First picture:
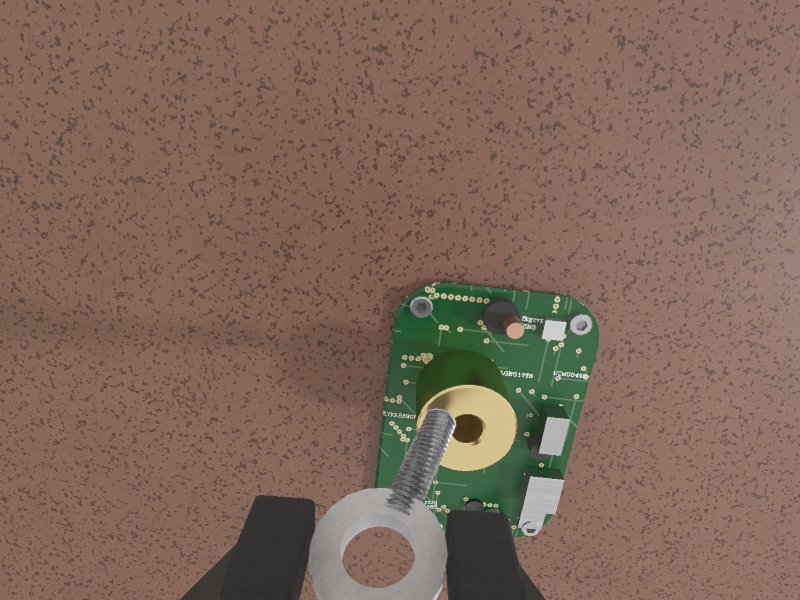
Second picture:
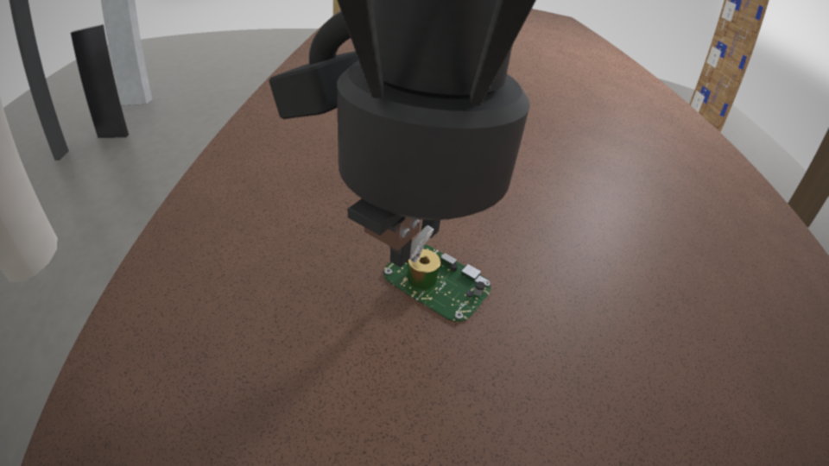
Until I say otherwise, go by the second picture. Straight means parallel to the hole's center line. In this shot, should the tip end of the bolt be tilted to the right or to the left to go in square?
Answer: It should be tilted to the right.
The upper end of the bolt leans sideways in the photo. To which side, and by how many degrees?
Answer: Right, 5°
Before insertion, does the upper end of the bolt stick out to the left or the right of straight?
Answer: right
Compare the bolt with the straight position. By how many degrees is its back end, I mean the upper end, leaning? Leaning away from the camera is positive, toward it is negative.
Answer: -27°
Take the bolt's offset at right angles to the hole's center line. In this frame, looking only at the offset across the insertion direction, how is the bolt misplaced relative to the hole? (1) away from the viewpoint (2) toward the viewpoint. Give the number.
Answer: 2
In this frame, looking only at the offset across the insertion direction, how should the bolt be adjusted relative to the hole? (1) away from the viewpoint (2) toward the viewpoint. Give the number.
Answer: 1
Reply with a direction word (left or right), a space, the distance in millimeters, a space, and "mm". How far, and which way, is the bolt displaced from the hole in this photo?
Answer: left 6.6 mm
